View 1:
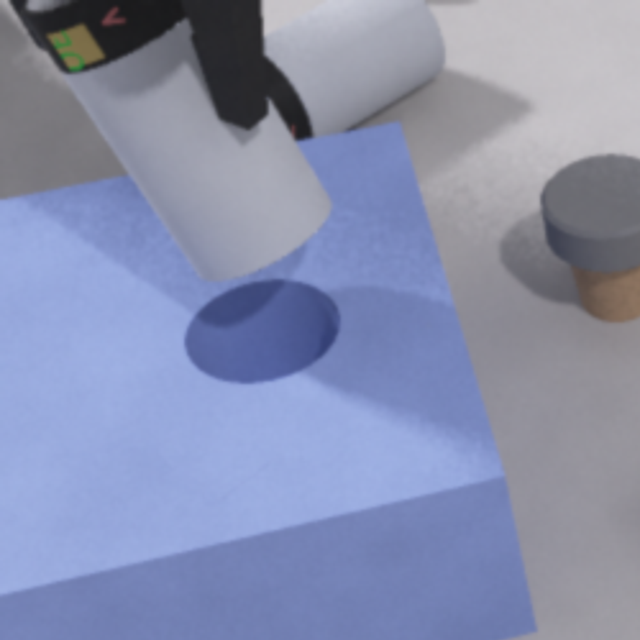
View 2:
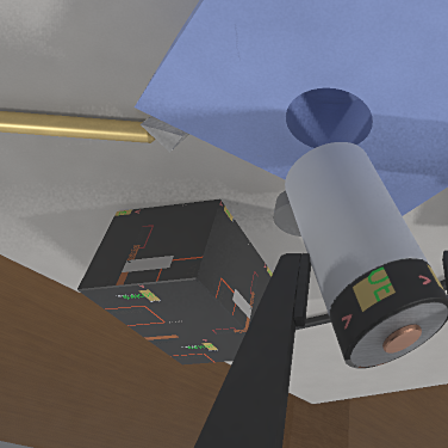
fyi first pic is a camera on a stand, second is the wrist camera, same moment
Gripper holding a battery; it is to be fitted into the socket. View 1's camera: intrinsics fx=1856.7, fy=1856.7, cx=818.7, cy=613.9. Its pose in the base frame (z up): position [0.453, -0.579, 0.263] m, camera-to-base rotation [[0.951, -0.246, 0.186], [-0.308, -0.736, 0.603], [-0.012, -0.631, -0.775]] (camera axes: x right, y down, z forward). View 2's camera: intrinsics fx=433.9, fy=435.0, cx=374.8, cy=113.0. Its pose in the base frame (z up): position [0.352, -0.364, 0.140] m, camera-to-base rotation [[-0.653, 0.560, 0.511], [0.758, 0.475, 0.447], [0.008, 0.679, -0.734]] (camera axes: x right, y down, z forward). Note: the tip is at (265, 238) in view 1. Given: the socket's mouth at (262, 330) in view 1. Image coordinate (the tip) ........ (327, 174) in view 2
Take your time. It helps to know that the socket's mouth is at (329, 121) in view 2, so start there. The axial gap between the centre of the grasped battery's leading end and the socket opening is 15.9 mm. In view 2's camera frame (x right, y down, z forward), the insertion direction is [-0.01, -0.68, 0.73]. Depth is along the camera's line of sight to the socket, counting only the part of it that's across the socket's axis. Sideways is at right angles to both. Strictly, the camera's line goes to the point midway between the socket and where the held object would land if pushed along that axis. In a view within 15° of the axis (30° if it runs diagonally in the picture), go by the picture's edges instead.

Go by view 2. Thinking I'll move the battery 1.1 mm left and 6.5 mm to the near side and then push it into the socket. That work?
Not yet. Swing the battery's tail end 22.3 degrees left and 5.3 degrees to the far side, pivoting on its tip. Then make that move, and guide it straight in.
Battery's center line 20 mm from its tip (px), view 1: (200, 137)
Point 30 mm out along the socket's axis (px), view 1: (218, 193)
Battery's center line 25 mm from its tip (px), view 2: (358, 242)
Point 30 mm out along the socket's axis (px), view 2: (321, 200)
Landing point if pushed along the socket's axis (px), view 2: (331, 136)
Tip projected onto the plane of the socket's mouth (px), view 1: (287, 308)
